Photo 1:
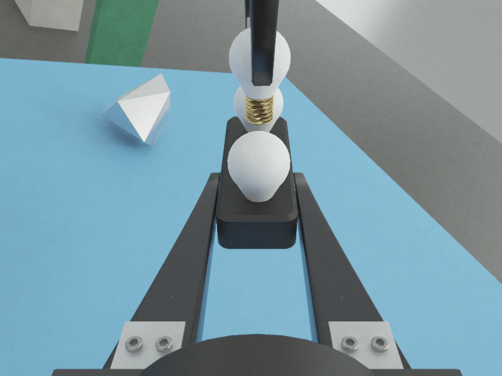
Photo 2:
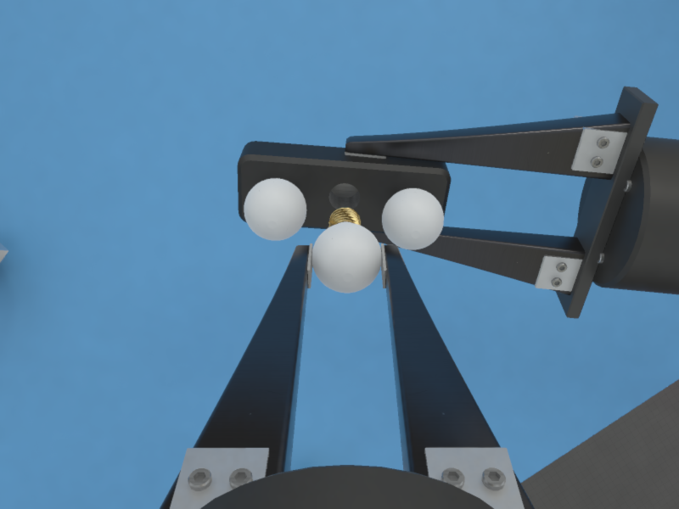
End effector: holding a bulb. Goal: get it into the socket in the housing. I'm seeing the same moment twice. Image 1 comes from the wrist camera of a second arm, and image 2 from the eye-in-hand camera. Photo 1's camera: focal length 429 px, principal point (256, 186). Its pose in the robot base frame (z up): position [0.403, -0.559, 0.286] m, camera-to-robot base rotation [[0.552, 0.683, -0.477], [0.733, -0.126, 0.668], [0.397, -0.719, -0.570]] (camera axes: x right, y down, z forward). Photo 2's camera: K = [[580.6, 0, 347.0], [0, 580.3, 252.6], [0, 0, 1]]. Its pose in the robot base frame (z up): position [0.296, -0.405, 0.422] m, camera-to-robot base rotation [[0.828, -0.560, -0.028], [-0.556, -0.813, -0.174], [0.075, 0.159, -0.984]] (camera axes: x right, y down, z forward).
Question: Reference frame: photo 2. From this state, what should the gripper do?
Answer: It's lined up and straight, so push it straight in.
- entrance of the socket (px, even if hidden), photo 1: (258, 157)
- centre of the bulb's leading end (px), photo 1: (259, 118)
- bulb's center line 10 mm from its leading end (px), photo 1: (259, 97)
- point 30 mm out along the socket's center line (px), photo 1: (258, 95)
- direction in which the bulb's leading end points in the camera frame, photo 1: [-0.01, 0.79, 0.61]
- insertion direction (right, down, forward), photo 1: [0.00, 0.81, 0.58]
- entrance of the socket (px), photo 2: (344, 197)
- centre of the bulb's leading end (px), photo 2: (344, 220)
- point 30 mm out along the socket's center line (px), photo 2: (344, 234)
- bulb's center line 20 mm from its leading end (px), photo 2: (346, 247)
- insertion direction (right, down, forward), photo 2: [0.00, -0.54, 0.84]
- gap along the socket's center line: 19.5 mm
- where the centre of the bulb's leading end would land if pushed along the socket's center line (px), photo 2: (344, 197)
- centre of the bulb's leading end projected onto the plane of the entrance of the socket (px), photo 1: (259, 157)
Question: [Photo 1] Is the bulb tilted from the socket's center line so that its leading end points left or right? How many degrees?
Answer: left, 0.3 degrees
